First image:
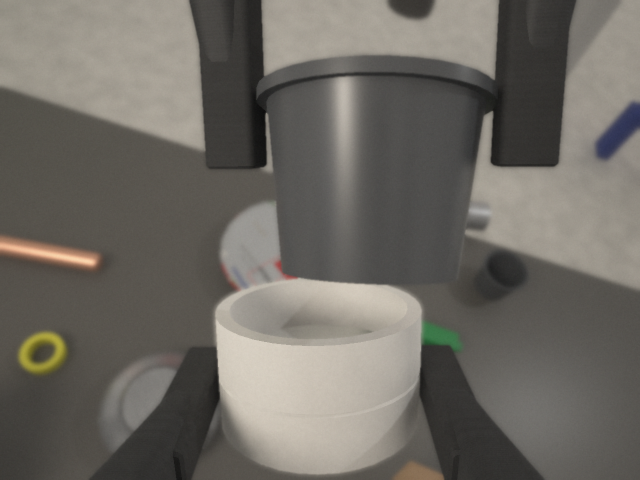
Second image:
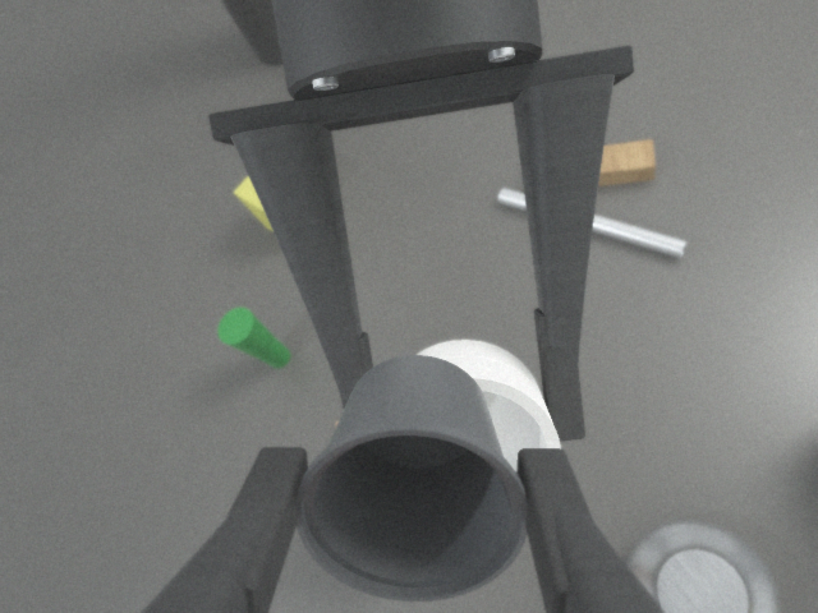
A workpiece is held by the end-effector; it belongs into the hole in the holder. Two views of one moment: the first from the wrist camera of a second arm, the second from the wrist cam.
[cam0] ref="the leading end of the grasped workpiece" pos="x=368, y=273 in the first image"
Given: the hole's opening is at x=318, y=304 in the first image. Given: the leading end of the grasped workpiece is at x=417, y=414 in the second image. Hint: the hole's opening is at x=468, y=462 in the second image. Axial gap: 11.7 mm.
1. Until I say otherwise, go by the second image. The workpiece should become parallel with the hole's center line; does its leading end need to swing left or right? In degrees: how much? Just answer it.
2 deg left
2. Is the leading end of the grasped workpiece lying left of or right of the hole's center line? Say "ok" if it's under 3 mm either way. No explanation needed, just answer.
Left
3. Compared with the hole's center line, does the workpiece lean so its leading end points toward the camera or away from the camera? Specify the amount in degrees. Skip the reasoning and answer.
9 deg toward
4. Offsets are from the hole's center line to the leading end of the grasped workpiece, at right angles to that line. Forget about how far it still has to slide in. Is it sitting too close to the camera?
Yes
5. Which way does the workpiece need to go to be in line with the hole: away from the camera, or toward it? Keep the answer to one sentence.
It needs to go away from the camera.
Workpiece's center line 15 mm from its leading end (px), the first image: x=371, y=178
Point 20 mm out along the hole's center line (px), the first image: x=317, y=207
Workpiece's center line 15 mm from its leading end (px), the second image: x=414, y=466
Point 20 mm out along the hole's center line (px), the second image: x=475, y=519
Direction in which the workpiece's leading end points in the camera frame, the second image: [0.03, -0.45, 0.89]
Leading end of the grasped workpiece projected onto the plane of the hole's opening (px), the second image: x=418, y=389
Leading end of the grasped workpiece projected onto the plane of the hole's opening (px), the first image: x=368, y=342
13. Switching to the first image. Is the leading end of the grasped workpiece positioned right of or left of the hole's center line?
Right
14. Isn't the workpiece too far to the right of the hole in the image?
Yes
